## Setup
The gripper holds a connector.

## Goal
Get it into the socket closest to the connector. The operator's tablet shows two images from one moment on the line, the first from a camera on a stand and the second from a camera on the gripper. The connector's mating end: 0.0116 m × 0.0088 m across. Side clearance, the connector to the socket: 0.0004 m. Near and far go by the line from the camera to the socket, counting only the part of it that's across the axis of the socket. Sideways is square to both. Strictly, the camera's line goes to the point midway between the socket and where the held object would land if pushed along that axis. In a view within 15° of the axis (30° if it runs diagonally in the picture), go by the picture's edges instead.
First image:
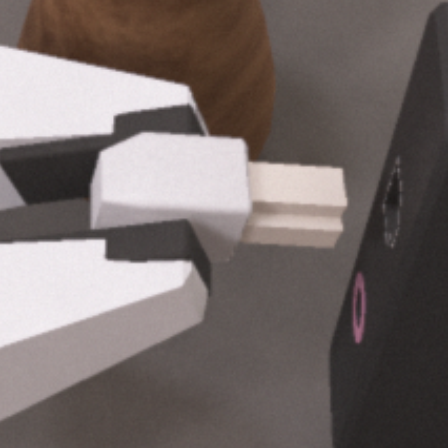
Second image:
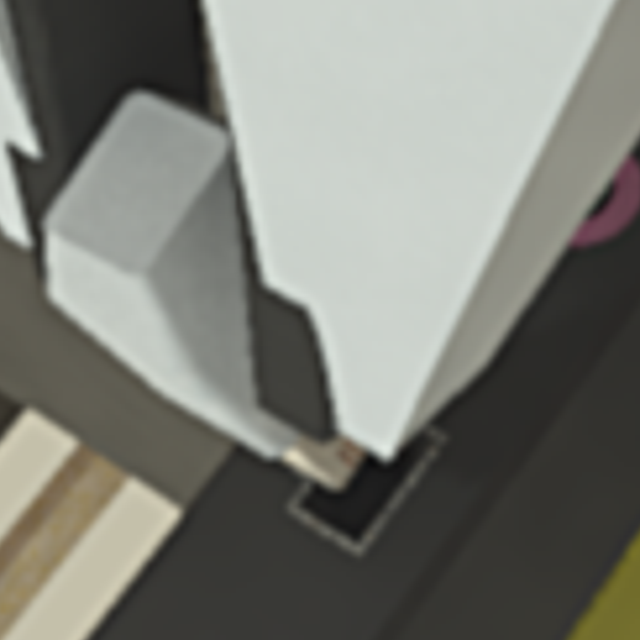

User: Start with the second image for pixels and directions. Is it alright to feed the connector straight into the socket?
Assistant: Not yet. Tilt the connector's back end 9.2° right, pivoting on its tip. Shift the connector 0.06 cm left and 0.12 cm toward the camera. Then guide it straight in.
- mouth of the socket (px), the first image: [392, 202]
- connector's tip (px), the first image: [334, 207]
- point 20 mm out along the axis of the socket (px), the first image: [260, 195]
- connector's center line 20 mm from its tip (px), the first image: [205, 199]
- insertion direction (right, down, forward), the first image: [1.00, 0.05, 0.00]
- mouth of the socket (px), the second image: [366, 472]
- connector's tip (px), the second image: [347, 414]
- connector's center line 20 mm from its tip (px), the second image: [249, 306]
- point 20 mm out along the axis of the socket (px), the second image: [315, 361]
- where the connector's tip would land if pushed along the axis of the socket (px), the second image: [367, 458]
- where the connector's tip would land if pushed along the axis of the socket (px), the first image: [391, 210]
